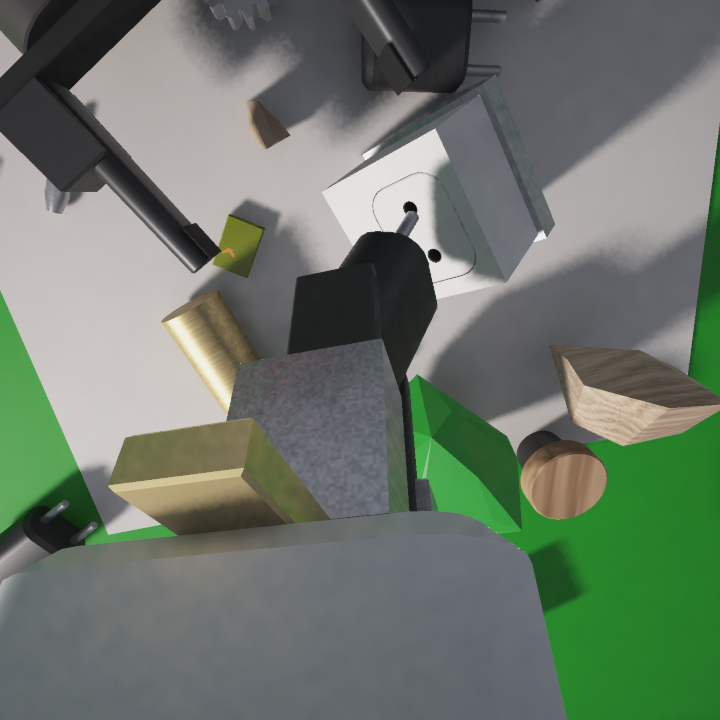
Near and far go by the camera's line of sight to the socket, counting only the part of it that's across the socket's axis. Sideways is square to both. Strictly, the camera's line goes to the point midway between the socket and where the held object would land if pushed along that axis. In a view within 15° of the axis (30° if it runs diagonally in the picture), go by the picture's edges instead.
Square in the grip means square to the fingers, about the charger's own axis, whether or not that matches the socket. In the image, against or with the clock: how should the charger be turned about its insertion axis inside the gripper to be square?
with the clock

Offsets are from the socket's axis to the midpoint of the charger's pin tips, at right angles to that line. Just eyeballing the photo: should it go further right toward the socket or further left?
It should go further left.

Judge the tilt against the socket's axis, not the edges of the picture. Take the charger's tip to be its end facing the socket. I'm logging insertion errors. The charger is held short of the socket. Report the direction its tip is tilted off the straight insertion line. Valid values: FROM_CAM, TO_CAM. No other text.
TO_CAM

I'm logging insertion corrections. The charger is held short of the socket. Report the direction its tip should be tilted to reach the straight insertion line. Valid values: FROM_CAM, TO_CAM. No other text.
FROM_CAM

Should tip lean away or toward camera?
away

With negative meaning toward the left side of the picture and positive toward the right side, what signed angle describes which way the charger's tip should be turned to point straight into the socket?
+10°

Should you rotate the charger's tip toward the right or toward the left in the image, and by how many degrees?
Toward the right, 10°

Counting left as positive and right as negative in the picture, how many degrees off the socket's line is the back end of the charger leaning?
-10°

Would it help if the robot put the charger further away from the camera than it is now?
Yes

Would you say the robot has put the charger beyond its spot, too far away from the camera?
No

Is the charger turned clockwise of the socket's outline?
Yes.

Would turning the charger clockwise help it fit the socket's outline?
No.

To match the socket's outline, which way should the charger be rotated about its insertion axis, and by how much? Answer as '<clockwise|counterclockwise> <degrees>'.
counterclockwise 23
